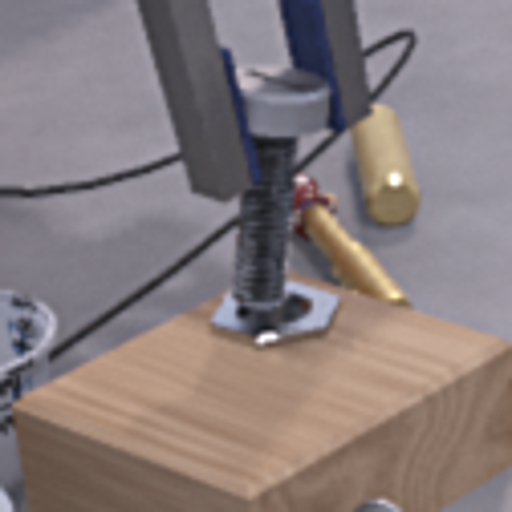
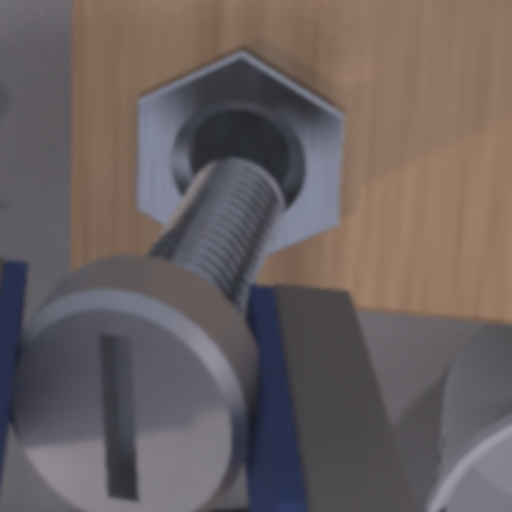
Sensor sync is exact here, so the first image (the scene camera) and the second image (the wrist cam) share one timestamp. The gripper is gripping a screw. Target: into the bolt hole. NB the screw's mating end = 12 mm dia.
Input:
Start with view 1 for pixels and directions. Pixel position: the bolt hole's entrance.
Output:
(274, 308)
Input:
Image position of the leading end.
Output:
(258, 299)
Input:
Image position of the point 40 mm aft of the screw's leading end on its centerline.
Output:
(272, 115)
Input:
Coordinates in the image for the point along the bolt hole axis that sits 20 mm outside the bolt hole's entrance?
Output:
(266, 221)
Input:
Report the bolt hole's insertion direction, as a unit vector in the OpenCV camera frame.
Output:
[0.09, 0.79, 0.60]
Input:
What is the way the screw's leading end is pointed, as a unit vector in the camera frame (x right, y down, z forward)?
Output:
[-0.07, 0.84, 0.55]
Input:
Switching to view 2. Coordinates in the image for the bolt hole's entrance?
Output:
(237, 164)
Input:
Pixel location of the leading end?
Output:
(238, 202)
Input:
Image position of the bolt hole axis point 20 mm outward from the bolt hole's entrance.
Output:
(225, 248)
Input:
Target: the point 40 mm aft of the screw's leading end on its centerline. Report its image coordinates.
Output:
(143, 374)
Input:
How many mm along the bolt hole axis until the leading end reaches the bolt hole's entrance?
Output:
1 mm
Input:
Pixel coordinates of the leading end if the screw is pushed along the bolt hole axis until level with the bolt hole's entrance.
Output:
(238, 197)
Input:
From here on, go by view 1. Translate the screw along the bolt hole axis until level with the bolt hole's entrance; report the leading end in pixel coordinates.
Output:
(258, 304)
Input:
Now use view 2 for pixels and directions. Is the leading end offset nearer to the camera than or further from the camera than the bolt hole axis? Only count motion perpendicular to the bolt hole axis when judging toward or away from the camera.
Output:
further
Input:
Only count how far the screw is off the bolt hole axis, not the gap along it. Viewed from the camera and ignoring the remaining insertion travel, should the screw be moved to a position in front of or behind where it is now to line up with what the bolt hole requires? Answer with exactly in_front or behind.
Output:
in_front
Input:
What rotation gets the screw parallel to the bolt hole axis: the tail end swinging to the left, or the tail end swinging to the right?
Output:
right
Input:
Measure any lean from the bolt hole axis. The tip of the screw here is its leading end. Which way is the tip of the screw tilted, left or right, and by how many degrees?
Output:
Right, 10 degrees
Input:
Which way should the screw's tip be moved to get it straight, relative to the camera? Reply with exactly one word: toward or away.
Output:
toward
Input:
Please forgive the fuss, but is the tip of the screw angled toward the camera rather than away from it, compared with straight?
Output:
No
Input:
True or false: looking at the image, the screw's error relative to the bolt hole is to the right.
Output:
True
